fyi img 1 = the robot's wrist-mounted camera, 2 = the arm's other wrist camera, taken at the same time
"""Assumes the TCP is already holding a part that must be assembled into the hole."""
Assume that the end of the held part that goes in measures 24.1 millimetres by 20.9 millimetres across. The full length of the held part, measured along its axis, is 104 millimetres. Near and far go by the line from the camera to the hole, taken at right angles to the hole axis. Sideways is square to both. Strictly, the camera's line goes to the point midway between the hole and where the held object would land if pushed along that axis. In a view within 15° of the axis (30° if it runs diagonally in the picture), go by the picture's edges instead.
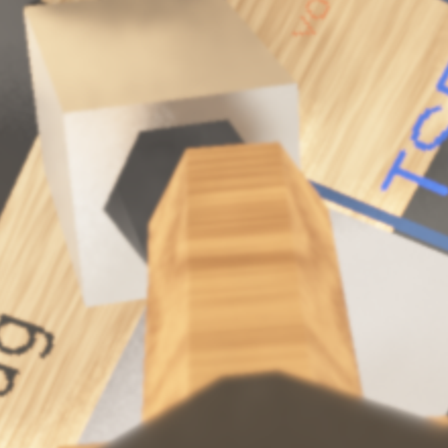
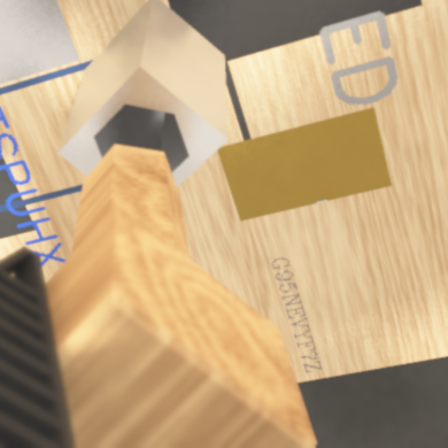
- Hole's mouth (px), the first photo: (189,197)
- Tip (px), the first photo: (239,216)
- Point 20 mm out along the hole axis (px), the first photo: (218,253)
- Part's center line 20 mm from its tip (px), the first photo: (244,290)
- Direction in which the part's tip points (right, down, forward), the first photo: [-0.02, -0.51, 0.86]
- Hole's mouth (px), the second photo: (141,146)
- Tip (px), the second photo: (132,188)
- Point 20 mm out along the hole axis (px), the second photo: (135,185)
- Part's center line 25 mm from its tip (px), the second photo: (131,226)
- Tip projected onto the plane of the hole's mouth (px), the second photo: (136,161)
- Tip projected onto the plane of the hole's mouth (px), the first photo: (218,180)

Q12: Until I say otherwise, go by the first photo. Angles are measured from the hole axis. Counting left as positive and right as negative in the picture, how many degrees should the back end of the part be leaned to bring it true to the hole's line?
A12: -11.7°

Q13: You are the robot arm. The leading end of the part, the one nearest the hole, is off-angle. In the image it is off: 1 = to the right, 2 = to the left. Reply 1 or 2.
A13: 1

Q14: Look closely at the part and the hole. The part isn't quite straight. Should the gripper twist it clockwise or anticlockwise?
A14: clockwise
